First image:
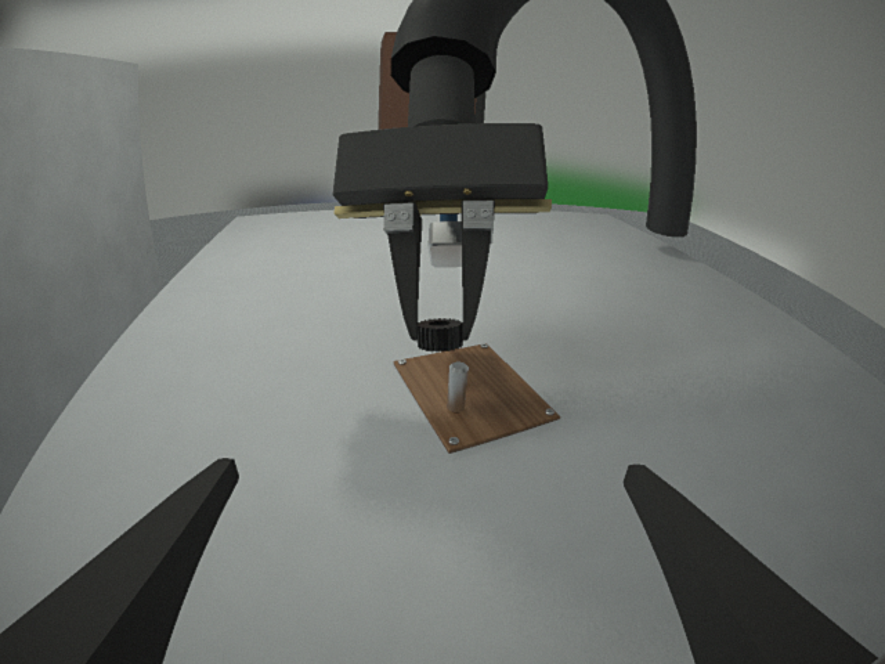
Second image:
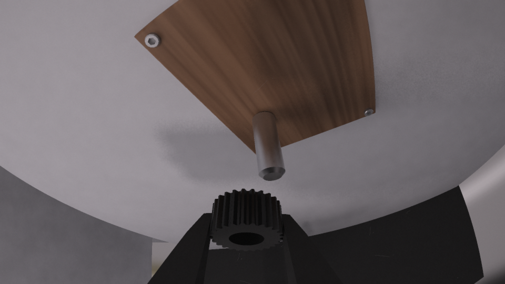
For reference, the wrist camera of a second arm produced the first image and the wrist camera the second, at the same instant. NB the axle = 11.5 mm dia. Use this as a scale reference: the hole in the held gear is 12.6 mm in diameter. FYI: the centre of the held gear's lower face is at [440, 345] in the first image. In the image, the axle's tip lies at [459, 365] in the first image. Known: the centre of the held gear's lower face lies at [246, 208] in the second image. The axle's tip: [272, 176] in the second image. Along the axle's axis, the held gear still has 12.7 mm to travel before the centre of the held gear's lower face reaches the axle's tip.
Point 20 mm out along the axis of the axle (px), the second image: [279, 223]
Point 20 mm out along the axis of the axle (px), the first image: [461, 336]

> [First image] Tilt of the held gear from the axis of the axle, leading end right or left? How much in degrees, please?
5° right

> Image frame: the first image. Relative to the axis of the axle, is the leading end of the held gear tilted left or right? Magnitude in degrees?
5° right
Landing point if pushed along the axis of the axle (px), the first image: [439, 363]

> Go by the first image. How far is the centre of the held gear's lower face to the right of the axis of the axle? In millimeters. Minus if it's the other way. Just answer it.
-11.9

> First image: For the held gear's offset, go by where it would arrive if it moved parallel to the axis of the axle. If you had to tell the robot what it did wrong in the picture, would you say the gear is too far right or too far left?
I'd say it's too far left.

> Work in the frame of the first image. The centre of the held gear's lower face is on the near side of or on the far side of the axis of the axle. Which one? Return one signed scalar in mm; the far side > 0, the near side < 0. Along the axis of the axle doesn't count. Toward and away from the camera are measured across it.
0.5

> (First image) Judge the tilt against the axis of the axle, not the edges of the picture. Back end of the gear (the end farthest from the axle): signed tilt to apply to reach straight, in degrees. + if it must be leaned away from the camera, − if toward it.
-14°

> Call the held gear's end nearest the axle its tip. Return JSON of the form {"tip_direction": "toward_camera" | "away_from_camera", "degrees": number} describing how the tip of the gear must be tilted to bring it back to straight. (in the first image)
{"tip_direction": "away_from_camera", "degrees": 14}
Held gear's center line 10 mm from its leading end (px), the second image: [246, 231]
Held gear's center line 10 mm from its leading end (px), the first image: [439, 328]
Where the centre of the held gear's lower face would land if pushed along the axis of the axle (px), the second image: [244, 179]
